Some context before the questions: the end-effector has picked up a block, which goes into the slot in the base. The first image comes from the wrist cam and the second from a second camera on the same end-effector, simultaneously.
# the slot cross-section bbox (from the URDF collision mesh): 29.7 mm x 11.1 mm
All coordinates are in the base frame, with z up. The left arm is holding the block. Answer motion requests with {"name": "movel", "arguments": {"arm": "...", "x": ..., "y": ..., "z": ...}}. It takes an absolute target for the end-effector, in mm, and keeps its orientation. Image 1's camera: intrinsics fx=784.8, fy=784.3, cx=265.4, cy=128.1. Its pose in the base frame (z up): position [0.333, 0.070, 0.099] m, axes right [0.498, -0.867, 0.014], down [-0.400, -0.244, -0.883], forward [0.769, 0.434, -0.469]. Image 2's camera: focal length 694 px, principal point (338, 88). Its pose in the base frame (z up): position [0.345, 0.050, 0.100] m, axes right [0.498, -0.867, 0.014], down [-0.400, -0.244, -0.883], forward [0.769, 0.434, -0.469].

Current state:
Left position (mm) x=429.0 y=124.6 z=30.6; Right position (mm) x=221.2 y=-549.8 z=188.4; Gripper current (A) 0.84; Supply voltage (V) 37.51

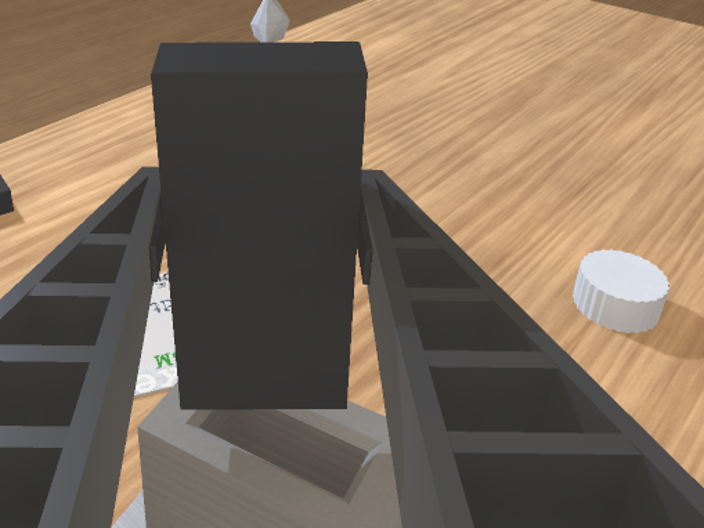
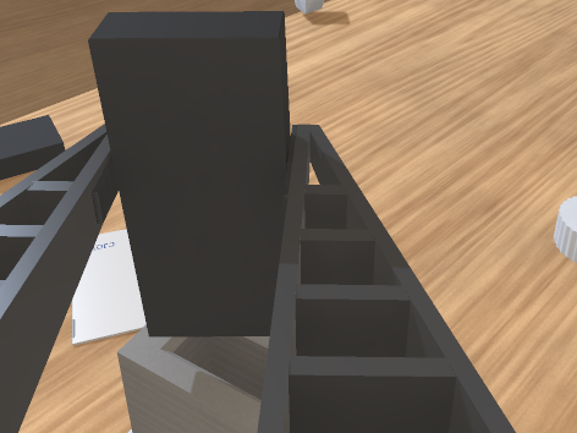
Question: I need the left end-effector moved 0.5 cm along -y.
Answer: {"name": "movel", "arguments": {"arm": "left", "x": 429.0, "y": 119.6, "z": 30.6}}
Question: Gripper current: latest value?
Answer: 0.84 A
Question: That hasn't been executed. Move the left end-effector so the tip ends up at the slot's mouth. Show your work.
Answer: Now at x=429.0 y=124.6 z=30.6
Move by x=-0.2 y=-4.3 z=-9.1
x: 429.0 - 0.2 = 428.8
y: 124.6 - 4.3 = 120.3
z: 30.6 - 9.1 = 21.5
Answer: {"name": "movel", "arguments": {"arm": "left", "x": 428.8, "y": 120.3, "z": 21.5}}
